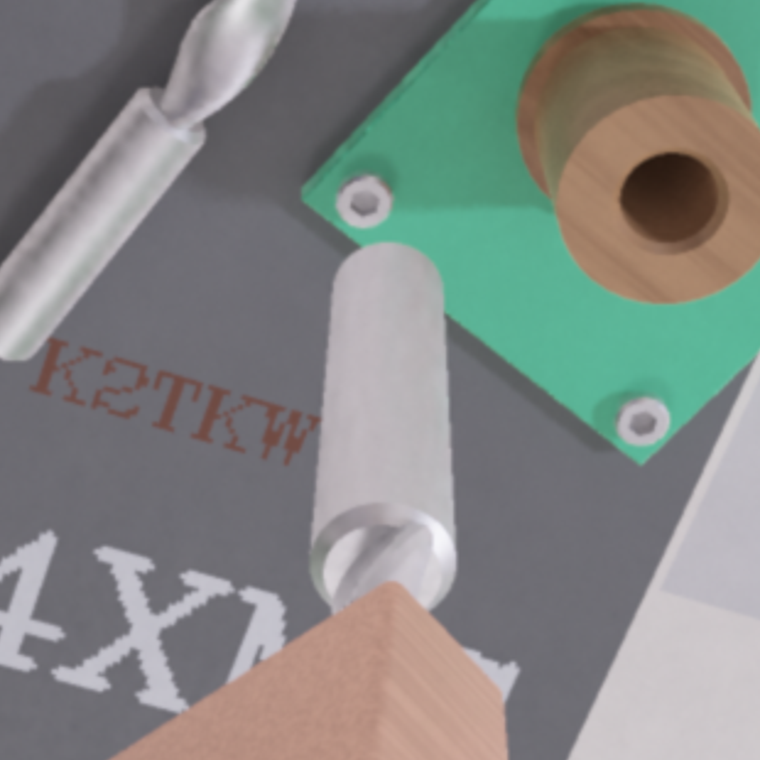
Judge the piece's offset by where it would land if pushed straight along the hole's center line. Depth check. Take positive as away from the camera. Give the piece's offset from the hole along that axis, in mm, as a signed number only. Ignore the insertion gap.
-9.7
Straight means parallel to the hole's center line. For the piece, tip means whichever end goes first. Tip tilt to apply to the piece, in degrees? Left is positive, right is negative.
+2°
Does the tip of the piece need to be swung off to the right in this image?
No.
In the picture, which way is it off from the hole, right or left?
left
